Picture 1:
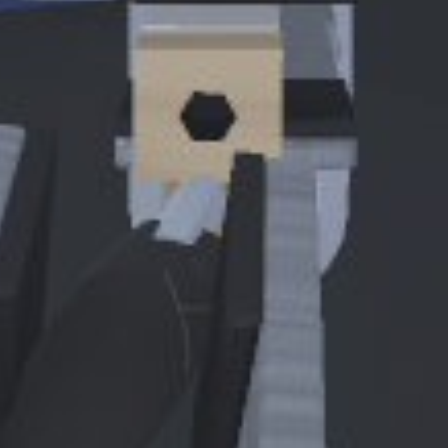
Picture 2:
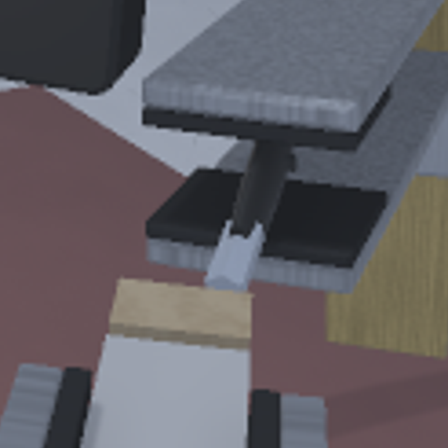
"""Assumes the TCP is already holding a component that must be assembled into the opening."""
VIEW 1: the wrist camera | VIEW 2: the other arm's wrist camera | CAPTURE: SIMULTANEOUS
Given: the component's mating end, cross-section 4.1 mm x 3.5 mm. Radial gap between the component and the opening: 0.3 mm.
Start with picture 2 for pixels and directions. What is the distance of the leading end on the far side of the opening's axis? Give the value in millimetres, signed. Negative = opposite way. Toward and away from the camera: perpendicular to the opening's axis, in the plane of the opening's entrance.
0.0
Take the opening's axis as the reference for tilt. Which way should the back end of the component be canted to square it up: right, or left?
It should be canted left.
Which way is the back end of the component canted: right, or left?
It's canted right.
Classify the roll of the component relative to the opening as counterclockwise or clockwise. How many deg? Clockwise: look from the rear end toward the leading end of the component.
7 degrees clockwise
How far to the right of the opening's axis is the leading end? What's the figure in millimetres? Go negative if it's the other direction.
+3.4
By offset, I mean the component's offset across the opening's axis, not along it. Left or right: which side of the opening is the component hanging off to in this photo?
right
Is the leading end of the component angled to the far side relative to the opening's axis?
yes
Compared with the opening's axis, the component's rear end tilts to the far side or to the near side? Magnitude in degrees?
12 degrees to the near side
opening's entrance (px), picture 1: (207,116)
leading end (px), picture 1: (203,195)
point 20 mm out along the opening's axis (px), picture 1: (198,199)
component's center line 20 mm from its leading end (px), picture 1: (122,346)
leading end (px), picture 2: (223,291)
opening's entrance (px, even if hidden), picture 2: (179,343)
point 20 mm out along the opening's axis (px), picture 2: (194,233)
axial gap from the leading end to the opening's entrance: 9.4 mm
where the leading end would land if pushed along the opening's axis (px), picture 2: (219,348)
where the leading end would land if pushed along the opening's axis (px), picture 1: (207,156)
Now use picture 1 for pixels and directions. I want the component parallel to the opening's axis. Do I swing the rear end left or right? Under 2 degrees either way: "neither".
right
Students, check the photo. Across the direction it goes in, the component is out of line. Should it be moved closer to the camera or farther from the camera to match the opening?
Closer
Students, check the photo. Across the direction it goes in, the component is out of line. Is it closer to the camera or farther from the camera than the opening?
Farther
